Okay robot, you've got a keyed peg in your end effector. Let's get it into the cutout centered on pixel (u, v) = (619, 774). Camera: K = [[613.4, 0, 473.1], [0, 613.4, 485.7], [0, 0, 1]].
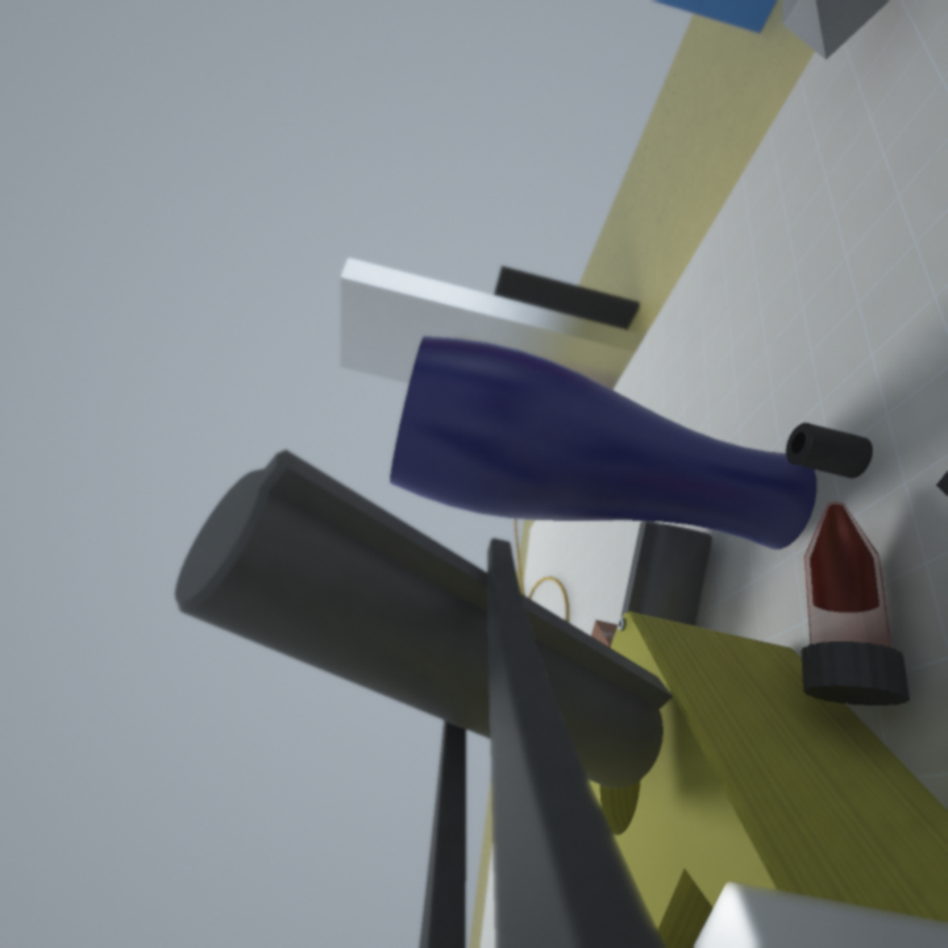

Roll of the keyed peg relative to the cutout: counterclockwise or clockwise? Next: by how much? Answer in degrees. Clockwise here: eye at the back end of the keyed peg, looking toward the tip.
clockwise, 3°
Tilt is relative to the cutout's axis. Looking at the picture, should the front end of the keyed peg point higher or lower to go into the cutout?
higher
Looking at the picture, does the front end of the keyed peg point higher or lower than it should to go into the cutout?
lower
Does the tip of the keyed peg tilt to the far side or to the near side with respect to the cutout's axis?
far side
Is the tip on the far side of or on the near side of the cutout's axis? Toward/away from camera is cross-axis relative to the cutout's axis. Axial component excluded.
near side
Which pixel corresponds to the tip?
(620, 734)
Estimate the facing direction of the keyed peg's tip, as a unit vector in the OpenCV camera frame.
[0.70, 0.49, 0.51]
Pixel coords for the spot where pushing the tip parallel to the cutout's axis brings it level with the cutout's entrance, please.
(650, 740)
